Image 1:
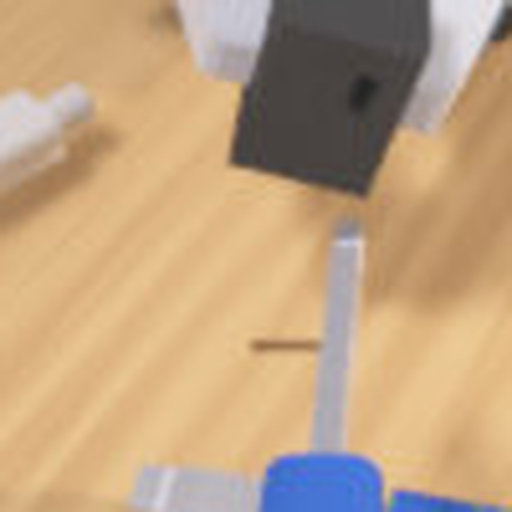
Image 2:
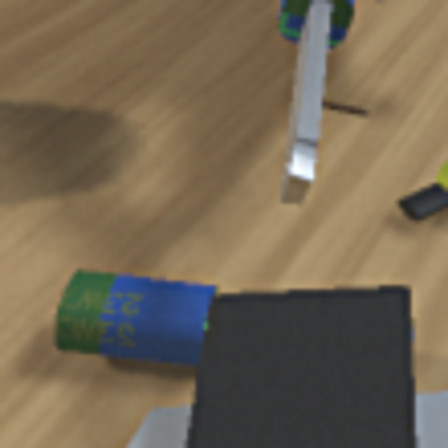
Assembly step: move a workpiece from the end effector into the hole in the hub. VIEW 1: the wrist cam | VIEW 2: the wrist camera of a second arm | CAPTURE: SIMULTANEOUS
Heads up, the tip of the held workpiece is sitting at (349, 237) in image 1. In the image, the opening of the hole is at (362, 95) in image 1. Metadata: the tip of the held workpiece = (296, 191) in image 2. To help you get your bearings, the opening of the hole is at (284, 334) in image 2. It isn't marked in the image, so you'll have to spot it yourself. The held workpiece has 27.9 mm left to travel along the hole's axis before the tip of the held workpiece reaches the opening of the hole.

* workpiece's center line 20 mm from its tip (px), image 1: (339, 345)
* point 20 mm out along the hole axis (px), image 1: (355, 183)
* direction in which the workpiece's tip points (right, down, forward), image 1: [-0.03, -0.63, 0.77]
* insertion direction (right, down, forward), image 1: [-0.03, -0.68, 0.74]
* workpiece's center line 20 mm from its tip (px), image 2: (306, 100)
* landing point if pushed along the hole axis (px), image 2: (282, 348)
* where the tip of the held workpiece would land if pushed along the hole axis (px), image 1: (360, 110)
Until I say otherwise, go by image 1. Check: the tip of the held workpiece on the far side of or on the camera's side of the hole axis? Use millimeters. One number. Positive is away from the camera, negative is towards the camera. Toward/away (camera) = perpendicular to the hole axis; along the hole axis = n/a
3.1
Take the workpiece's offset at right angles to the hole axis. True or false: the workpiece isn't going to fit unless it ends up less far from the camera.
True
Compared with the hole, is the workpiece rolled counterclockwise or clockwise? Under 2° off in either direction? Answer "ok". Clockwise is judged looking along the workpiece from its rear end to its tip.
counterclockwise
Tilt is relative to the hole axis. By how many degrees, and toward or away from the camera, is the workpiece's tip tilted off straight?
3 degrees, away from the camera.
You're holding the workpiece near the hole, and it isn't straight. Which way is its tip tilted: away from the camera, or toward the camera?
away
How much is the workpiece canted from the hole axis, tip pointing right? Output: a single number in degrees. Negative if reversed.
1
